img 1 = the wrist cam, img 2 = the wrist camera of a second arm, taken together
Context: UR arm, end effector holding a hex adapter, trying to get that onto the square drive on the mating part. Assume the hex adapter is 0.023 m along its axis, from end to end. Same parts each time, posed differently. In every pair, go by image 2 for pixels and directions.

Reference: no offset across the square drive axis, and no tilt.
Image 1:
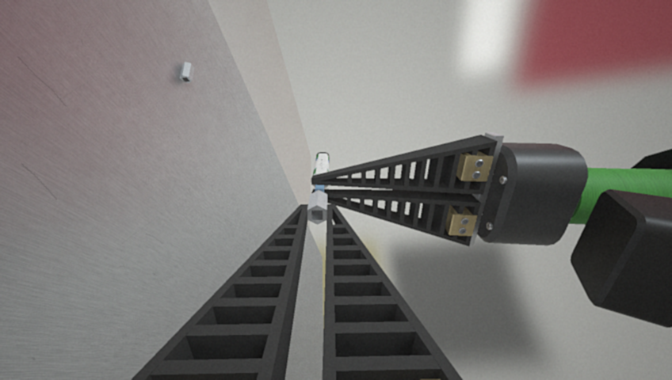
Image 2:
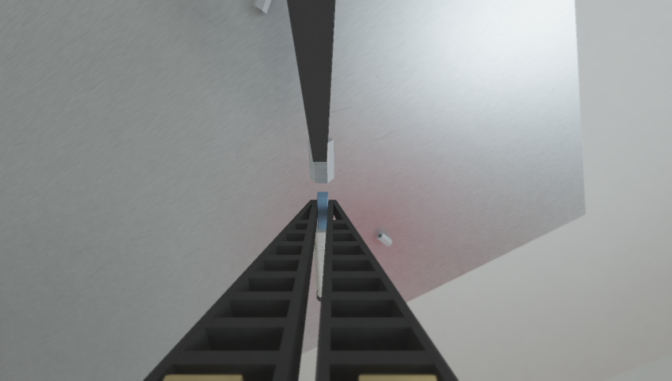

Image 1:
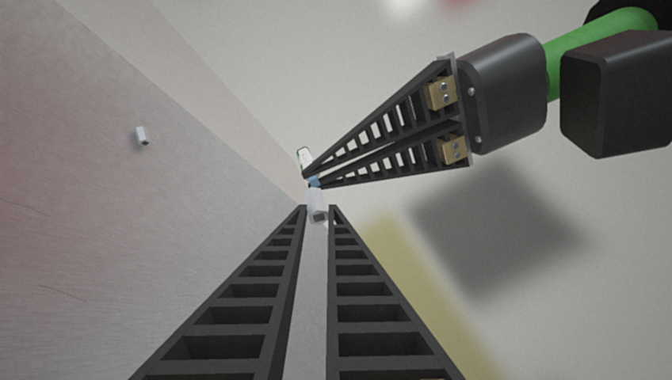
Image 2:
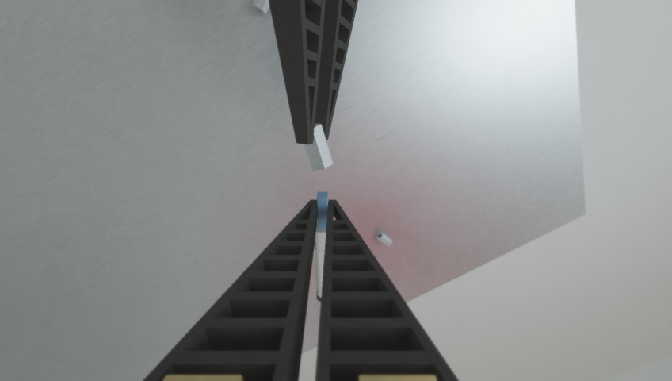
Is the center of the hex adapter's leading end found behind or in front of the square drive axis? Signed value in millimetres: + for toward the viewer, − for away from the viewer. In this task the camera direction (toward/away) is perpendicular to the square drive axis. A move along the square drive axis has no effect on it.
-3.6
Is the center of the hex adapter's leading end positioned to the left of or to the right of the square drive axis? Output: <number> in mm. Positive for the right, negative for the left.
0.2

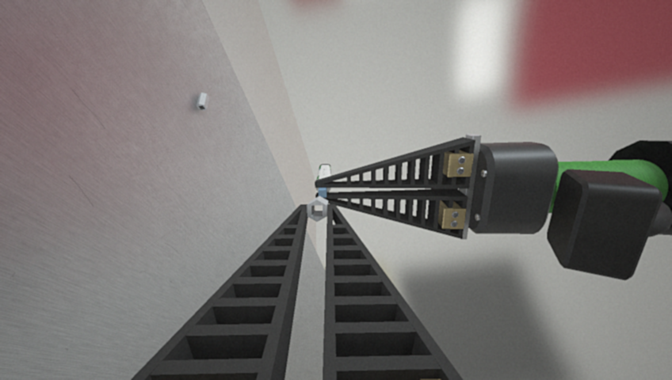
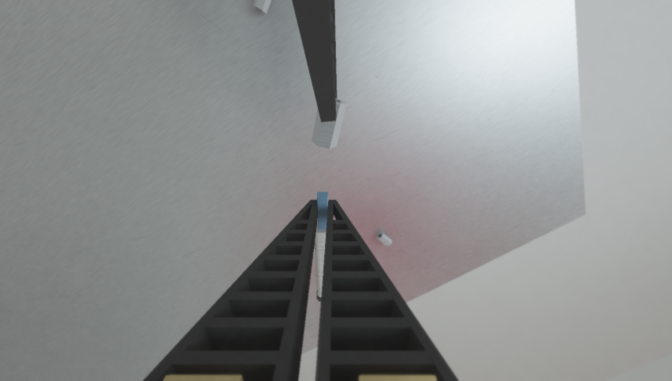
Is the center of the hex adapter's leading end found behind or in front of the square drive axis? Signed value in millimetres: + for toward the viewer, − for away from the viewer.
-0.6
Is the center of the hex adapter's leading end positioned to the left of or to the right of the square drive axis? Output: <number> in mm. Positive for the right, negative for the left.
1.7
